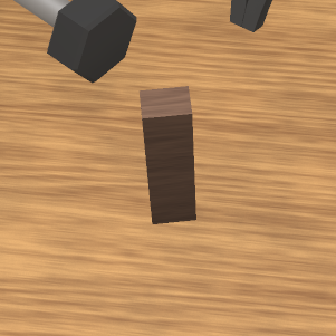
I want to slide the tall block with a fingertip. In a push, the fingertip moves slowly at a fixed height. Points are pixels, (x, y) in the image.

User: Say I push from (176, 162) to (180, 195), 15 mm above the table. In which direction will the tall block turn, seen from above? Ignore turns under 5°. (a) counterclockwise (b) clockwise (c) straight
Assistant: b
